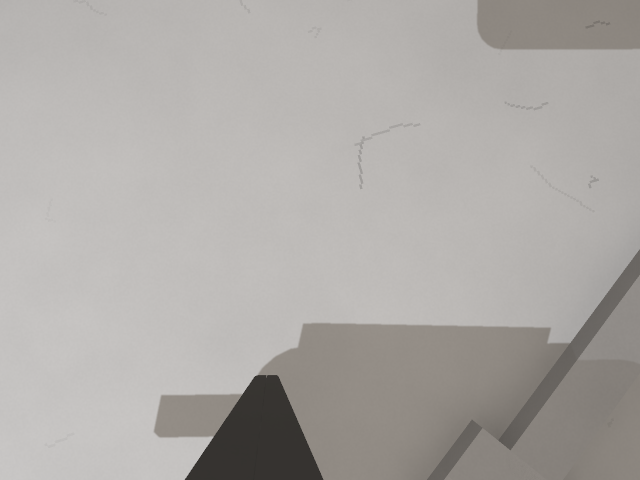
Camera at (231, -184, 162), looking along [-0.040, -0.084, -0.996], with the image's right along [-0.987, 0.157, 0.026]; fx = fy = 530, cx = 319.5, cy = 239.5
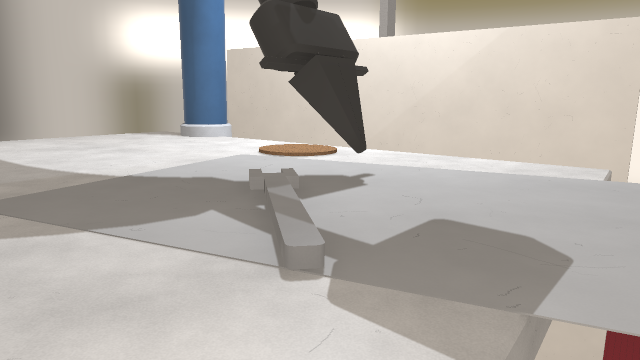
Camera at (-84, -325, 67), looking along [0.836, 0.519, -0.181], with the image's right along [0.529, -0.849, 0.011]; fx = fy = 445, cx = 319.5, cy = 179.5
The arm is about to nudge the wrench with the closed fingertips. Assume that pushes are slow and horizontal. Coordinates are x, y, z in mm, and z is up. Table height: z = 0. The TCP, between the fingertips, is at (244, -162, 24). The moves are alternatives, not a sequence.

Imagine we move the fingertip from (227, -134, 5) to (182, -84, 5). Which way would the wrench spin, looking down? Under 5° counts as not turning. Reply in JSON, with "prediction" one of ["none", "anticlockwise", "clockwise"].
{"prediction": "anticlockwise"}

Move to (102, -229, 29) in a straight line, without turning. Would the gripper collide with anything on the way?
No.

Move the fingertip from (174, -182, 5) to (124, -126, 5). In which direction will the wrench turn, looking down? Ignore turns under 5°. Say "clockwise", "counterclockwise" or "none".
counterclockwise

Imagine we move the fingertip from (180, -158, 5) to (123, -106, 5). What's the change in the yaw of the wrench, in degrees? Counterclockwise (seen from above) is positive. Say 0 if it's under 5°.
34

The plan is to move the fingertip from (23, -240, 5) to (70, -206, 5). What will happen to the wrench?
It slides along with almost no turn.

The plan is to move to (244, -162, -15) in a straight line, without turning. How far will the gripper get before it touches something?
About 23 mm

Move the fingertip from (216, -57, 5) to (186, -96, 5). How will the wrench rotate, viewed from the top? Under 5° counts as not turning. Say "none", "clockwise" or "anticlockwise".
none

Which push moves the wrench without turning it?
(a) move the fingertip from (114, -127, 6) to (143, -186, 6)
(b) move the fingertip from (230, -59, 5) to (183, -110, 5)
(b)

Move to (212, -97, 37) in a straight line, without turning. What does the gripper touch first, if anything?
Nothing

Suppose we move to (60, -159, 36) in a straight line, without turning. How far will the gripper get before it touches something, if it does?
All the way
